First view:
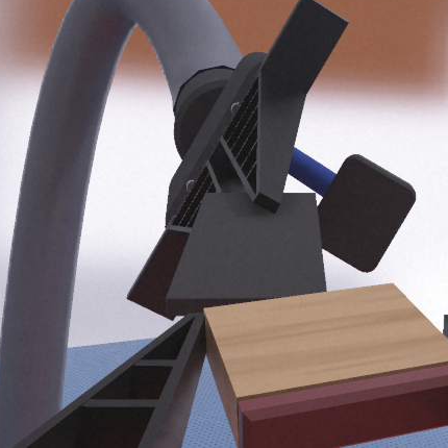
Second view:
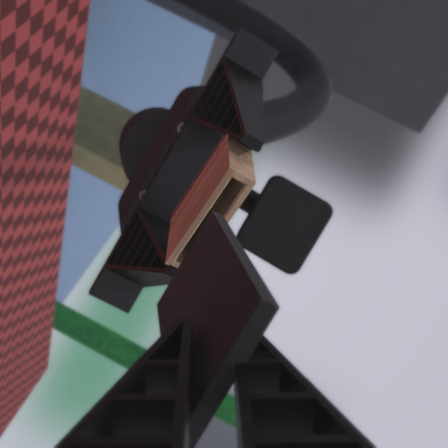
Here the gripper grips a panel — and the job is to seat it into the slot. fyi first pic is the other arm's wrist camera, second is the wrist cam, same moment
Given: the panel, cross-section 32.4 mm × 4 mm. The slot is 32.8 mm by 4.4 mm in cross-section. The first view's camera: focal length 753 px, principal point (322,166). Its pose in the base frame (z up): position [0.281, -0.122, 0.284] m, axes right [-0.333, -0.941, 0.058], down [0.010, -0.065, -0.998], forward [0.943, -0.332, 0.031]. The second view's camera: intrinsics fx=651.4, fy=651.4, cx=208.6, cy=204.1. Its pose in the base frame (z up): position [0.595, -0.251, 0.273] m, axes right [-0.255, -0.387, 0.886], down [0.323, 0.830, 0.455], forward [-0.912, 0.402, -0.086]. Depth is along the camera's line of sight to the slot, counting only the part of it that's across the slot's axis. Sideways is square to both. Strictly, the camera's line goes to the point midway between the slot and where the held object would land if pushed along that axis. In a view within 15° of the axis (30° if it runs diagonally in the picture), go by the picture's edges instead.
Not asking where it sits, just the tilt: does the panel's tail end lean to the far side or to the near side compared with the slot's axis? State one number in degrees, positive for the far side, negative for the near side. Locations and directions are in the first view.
8
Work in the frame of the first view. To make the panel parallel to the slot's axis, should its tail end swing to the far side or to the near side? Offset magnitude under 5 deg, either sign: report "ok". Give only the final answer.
near side
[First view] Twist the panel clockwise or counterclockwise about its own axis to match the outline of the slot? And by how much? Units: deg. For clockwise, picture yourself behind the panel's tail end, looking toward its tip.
clockwise, 1 deg
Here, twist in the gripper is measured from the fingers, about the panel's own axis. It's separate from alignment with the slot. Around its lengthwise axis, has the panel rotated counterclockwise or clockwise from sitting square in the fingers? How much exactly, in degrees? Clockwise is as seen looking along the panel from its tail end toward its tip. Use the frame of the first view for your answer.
clockwise, 31 deg
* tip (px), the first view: (247,306)
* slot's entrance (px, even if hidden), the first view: (301,316)
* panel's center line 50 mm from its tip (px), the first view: (257,225)
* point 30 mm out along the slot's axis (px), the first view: (265,259)
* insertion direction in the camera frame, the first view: [0.31, 0.26, -0.92]
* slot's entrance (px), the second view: (209,224)
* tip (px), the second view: (189,260)
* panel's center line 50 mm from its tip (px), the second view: (210,327)
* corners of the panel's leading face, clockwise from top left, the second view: (211,209), (223,216), (168,310), (156,304)
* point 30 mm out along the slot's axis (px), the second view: (208,278)
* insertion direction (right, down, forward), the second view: [0.01, -0.43, 0.90]
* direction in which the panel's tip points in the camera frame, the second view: [-0.12, -0.21, 0.97]
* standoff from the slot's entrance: 10 mm
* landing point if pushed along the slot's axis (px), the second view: (191,244)
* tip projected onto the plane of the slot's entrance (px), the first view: (258,328)
